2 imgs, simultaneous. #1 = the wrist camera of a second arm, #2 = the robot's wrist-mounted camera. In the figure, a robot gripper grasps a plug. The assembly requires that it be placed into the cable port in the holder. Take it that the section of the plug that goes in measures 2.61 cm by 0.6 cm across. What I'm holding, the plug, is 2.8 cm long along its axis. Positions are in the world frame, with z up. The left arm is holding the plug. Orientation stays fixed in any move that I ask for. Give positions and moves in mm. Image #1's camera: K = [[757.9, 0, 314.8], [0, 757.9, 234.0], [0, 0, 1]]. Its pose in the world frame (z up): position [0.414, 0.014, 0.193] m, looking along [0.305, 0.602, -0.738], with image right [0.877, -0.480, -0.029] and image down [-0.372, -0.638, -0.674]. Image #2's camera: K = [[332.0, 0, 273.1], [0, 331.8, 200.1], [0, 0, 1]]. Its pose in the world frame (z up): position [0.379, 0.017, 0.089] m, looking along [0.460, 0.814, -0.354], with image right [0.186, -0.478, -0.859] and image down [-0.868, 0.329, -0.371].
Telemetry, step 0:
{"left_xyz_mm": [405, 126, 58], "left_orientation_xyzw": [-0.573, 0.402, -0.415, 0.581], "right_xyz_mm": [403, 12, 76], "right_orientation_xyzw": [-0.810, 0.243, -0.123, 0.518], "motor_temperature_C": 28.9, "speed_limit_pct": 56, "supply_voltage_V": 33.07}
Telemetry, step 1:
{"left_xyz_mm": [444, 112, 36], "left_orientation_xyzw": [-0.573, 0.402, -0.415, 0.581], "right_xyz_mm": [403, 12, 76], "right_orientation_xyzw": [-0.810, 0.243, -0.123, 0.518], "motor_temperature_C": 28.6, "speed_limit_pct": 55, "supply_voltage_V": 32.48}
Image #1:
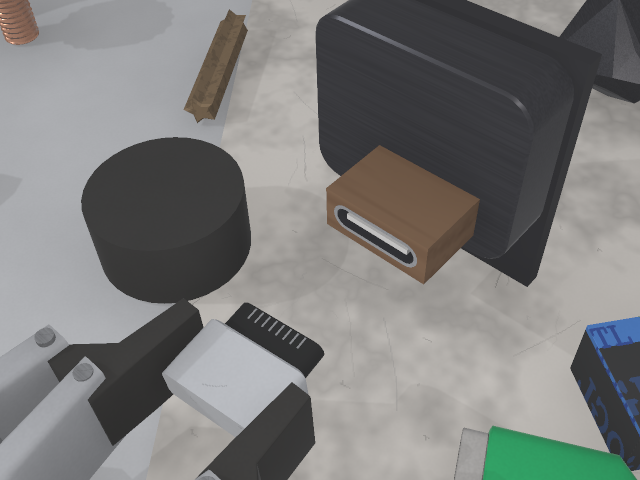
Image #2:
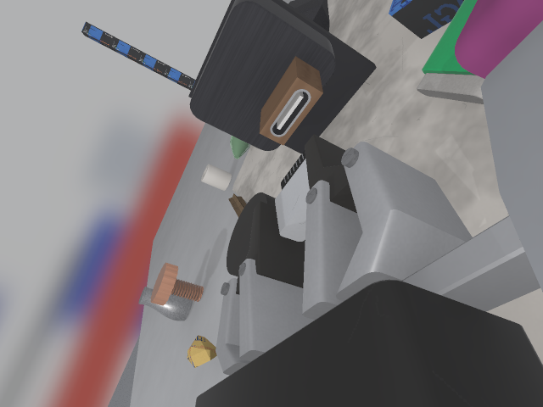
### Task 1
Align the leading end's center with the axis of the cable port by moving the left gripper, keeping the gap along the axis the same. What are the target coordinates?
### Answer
[444, 112, 41]
